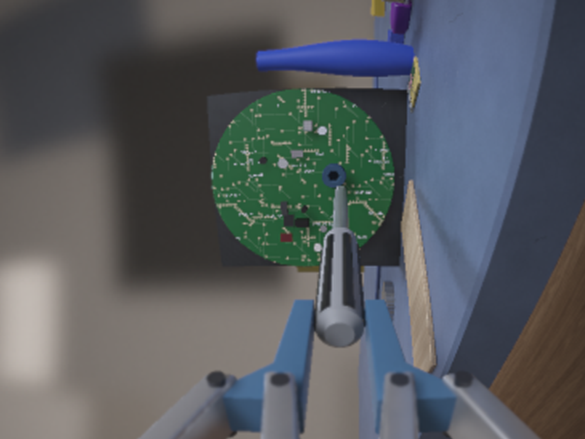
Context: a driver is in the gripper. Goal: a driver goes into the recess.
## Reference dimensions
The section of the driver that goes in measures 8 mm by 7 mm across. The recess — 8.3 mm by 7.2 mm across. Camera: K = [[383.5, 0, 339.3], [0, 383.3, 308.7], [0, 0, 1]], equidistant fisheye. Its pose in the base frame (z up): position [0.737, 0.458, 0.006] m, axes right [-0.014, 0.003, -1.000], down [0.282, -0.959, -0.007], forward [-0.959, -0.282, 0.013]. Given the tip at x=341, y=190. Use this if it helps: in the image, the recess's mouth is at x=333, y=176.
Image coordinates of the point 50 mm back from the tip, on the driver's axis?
x=340, y=215

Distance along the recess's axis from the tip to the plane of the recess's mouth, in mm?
Hard to tell when looking along the axis: about 18 to 47 mm. A side view would help.

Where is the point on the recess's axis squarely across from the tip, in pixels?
x=332, y=182

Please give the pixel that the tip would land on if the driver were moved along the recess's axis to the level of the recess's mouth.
x=341, y=183

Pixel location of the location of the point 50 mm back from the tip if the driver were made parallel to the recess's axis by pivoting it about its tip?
x=340, y=207

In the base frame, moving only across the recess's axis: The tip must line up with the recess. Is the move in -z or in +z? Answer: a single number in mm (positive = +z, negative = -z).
5.5

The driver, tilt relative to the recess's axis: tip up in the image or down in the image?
up

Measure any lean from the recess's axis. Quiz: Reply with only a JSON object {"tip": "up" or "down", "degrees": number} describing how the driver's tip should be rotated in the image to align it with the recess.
{"tip": "down", "degrees": 5}

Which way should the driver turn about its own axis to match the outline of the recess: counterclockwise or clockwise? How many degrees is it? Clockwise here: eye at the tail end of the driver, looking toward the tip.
Unclear from this view: somewhere between 26° clockwise and 9° counterclockwise. A closer look or another angle would help.

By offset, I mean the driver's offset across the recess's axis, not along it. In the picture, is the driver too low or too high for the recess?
It's too low in the picture.

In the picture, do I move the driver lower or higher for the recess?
Move it higher in the picture.

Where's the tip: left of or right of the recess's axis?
right

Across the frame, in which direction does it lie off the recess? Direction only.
right

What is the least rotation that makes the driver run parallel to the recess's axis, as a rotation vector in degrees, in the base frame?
[0, 0, 5]

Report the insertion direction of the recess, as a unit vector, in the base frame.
[-0.98, 0.21, 0.00]

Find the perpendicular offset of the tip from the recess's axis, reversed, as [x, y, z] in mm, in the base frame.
[1.1, 5.2, 5.5]
